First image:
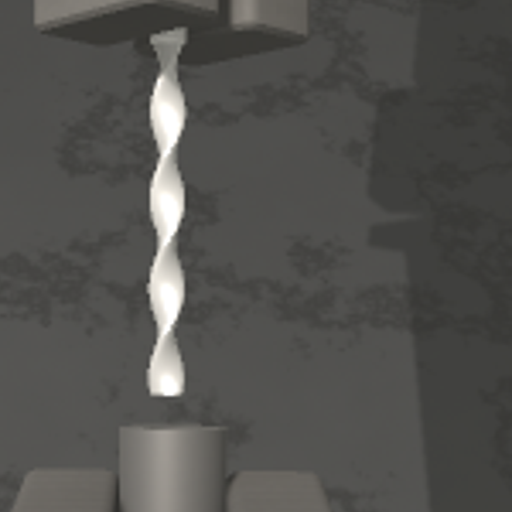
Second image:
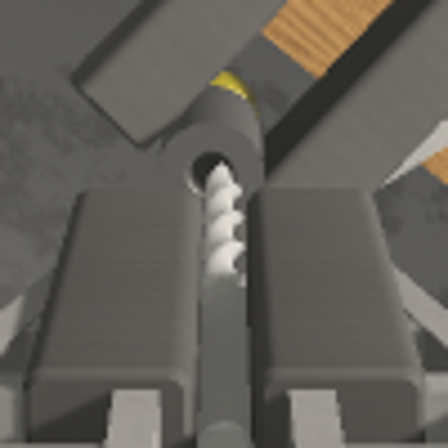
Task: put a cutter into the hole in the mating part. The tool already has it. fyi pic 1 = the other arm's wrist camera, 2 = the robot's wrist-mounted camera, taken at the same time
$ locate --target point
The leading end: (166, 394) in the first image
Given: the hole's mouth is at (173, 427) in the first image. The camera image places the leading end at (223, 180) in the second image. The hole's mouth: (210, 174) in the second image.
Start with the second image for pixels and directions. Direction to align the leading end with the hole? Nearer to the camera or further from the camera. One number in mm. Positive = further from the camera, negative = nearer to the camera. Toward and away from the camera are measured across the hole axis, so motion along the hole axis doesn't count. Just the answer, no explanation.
0.3

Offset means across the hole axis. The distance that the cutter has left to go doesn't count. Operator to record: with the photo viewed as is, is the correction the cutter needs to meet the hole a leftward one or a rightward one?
Leftward
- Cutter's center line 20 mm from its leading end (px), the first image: (167, 179)
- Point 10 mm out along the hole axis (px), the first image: (174, 319)
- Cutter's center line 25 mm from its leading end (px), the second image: (224, 267)
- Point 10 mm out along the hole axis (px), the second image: (209, 204)
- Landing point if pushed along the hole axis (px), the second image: (223, 171)
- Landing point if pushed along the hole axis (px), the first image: (165, 427)
